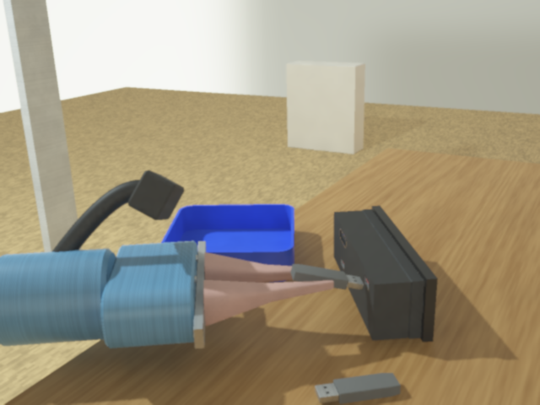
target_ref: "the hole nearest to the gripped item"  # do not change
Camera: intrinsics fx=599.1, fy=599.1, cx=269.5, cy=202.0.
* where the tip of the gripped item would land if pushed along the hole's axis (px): (366, 282)
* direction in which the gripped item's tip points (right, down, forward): [0.97, 0.18, 0.17]
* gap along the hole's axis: 4.1 mm
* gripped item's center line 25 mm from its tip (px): (327, 277)
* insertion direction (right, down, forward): [1.00, -0.06, 0.08]
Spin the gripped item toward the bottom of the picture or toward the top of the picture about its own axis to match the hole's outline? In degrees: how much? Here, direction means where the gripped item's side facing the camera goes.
Can't tell exactly from this view: probably between 24 degrees up and 4 degrees down. I'd look again from closer, or from another side.
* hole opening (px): (366, 282)
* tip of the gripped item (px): (361, 283)
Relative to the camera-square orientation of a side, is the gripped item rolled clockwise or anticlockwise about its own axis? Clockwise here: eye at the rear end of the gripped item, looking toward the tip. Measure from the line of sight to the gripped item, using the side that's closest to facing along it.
clockwise
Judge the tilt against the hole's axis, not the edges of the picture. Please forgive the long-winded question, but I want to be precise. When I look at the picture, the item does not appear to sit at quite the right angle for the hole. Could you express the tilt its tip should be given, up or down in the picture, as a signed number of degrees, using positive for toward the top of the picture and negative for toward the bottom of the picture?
+13°
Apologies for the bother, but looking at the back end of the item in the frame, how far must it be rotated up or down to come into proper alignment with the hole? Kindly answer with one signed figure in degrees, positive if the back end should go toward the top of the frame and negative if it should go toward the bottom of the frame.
-13°
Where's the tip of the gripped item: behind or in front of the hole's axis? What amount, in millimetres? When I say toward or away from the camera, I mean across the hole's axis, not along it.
Unclear from this view: probably between 5.0 mm in front and 8.0 mm behind. I'd look again from closer, or from another side.
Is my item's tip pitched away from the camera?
Yes.
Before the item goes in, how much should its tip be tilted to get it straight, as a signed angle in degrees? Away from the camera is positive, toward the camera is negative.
-8°
